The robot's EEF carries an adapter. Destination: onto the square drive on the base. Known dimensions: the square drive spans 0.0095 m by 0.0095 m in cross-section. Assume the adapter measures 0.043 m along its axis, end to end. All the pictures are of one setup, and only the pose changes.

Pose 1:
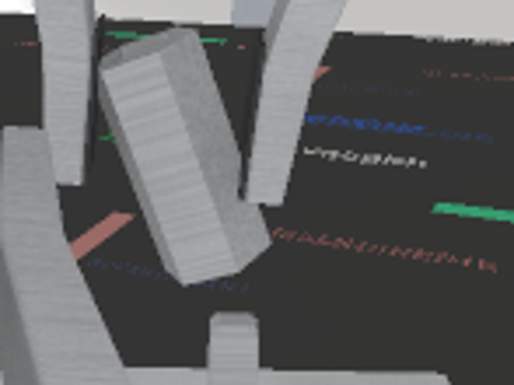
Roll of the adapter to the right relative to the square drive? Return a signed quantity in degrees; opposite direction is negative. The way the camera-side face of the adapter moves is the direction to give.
-10
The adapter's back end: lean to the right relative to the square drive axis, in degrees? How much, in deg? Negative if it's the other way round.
-20
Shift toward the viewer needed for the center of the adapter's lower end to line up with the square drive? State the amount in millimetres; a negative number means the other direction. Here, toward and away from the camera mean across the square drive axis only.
-2
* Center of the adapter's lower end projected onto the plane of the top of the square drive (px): [216, 322]

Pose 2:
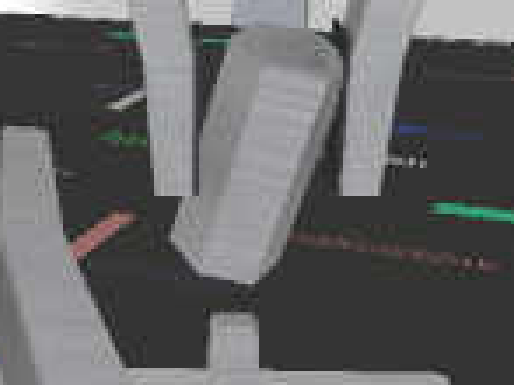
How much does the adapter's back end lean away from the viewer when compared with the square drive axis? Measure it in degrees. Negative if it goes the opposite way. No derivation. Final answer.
-12
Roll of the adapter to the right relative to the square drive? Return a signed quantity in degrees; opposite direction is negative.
1
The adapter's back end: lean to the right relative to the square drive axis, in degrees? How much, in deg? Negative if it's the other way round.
14
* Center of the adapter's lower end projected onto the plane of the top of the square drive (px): [222, 319]

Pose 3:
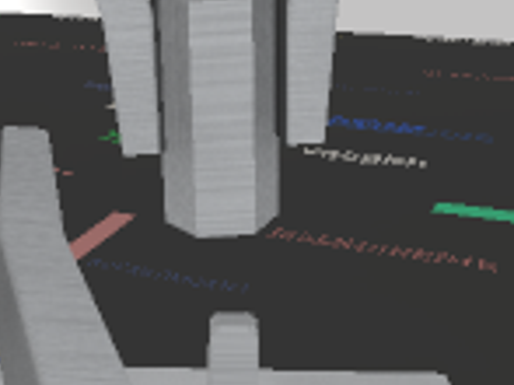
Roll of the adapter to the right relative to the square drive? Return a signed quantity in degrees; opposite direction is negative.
3
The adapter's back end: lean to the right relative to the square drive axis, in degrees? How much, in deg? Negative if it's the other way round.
-3
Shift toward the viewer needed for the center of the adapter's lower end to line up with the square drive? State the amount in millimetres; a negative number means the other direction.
2
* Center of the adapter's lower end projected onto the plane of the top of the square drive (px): [219, 315]

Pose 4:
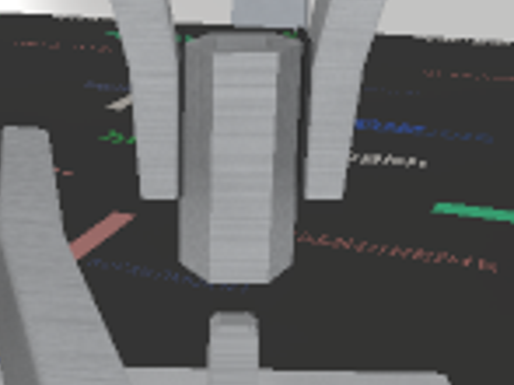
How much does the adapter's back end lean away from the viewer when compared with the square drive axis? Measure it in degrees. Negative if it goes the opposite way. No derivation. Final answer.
0
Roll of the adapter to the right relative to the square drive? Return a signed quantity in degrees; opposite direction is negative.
0
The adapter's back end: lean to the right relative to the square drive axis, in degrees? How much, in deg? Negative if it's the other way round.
0
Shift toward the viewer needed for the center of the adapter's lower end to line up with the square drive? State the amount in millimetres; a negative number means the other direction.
0
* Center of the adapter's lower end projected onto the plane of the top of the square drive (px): [234, 319]

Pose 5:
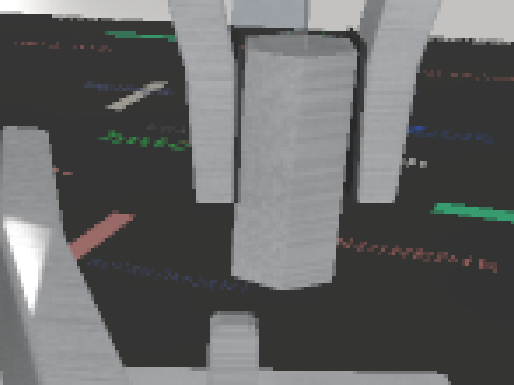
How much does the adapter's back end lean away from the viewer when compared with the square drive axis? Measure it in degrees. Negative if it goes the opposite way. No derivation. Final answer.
-1
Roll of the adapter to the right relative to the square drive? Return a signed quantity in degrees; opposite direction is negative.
27
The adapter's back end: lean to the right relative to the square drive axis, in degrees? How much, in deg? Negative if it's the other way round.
2
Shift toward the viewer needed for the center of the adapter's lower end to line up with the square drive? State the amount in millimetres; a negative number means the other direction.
0
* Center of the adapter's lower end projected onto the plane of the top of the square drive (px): [277, 322]

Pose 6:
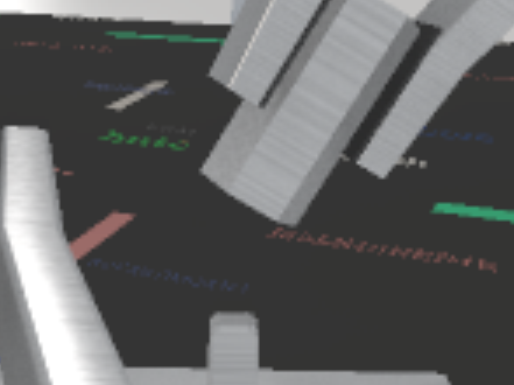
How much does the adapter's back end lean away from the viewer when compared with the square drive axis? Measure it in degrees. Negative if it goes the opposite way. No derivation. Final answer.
13
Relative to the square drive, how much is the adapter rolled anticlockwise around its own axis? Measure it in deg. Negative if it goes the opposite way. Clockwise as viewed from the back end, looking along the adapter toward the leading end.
-1
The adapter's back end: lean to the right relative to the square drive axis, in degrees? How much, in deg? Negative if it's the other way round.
30
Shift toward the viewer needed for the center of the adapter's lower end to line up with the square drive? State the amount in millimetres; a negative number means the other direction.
5
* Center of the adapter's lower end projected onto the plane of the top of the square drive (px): [243, 308]

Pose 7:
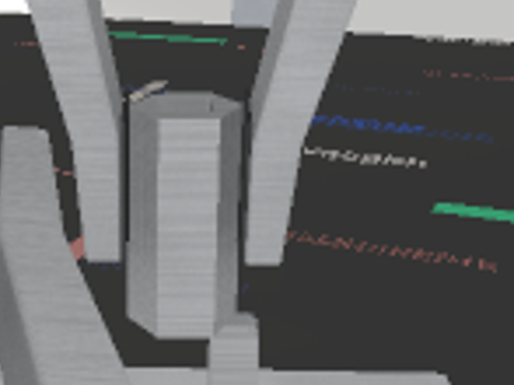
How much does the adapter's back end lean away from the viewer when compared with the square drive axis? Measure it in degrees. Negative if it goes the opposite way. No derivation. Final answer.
0
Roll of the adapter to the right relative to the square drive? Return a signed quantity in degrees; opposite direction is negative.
4
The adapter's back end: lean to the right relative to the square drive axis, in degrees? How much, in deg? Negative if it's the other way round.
0
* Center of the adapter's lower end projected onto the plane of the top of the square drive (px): [181, 319]

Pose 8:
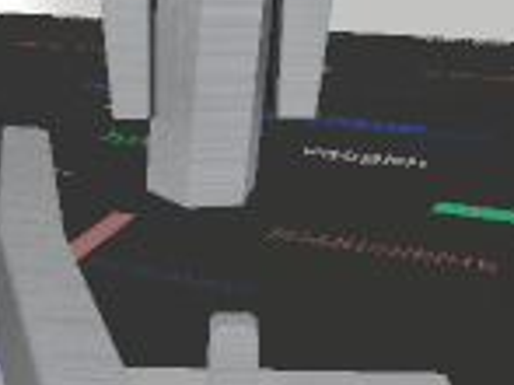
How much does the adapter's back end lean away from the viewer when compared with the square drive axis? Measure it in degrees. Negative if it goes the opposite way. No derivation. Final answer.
-3
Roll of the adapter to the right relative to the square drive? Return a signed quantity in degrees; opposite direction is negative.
15
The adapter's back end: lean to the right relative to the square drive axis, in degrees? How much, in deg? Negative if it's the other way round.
3
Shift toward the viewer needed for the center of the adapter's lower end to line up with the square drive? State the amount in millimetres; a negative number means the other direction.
3
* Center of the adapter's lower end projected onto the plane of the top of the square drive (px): [198, 311]
